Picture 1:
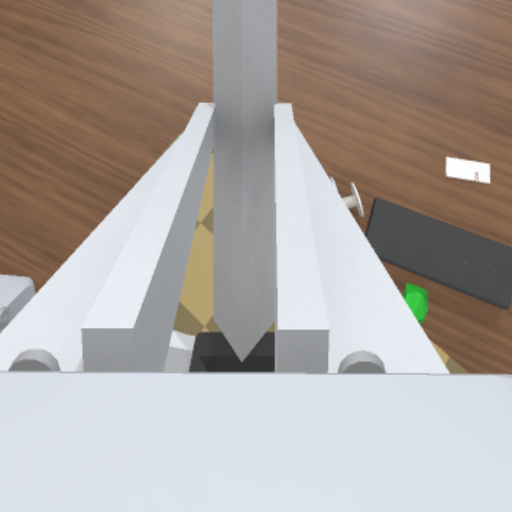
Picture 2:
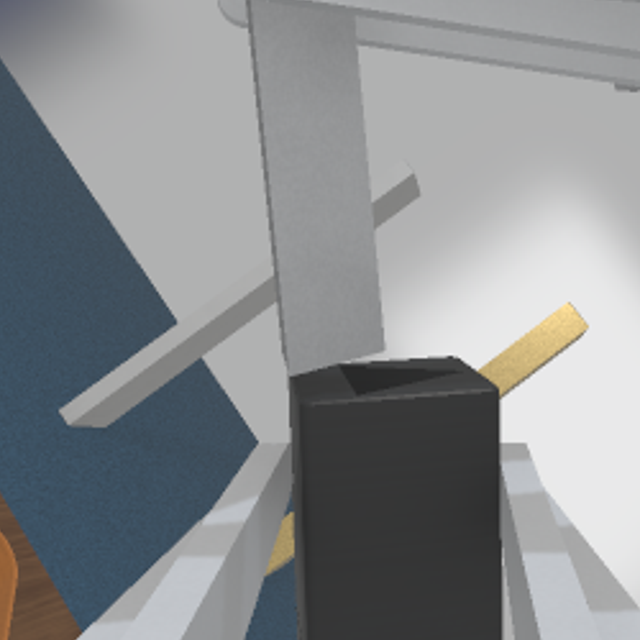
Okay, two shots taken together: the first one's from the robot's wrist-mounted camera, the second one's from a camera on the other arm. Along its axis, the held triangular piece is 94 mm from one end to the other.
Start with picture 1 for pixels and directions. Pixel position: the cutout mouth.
(238, 376)
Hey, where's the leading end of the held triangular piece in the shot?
(244, 332)
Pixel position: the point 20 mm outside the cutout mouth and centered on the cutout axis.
(238, 304)
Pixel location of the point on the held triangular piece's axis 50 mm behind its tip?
(244, 155)
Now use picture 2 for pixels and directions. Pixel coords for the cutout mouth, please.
(387, 376)
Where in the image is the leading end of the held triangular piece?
(319, 359)
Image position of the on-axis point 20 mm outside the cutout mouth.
(384, 251)
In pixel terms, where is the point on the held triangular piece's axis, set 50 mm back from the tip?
(287, 35)
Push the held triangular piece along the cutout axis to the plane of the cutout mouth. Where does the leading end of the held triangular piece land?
(320, 380)
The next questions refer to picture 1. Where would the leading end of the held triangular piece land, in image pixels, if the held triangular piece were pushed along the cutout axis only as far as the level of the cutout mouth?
(244, 343)
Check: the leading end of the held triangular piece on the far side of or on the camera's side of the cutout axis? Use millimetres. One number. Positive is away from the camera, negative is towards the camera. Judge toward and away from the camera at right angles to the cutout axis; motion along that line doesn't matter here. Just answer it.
11
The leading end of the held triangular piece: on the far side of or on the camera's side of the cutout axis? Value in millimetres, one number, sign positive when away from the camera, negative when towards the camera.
11
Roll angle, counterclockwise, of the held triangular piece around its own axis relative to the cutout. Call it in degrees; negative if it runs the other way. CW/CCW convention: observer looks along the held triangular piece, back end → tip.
0
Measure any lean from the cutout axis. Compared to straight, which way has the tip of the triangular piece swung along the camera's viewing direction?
Toward the camera
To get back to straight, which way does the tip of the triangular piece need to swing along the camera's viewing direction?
Away from the camera
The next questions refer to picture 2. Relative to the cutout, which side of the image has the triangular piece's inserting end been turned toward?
Right
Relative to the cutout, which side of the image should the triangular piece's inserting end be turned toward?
Left
